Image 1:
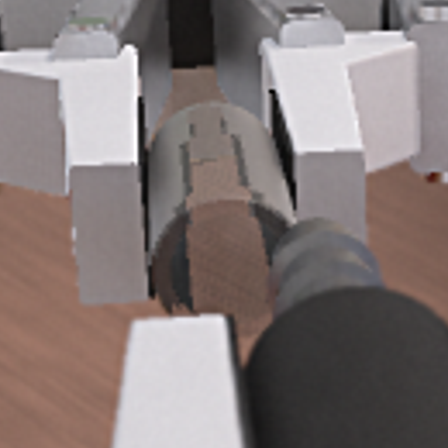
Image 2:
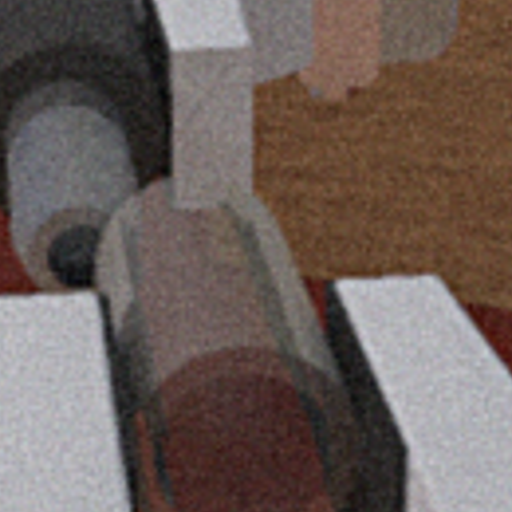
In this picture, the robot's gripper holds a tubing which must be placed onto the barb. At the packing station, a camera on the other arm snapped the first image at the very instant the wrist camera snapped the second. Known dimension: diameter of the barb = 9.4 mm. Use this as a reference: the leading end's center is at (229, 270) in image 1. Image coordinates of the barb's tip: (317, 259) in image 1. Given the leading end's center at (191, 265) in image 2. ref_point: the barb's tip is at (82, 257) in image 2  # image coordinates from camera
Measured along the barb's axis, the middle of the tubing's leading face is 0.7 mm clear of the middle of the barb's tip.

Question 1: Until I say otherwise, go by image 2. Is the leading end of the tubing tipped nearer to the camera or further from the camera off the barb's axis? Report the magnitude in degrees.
0°
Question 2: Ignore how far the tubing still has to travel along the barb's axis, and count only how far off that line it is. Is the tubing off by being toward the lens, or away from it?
Away from the lens, 1.9 mm.
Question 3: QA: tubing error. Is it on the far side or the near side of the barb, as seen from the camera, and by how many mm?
Far side, 1.9 mm
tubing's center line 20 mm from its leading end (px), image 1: (218, 198)
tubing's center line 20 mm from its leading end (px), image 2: (223, 382)
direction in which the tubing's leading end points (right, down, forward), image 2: [-0.08, -0.37, 0.93]
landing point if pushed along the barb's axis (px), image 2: (190, 261)
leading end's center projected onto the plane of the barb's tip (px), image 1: (229, 273)
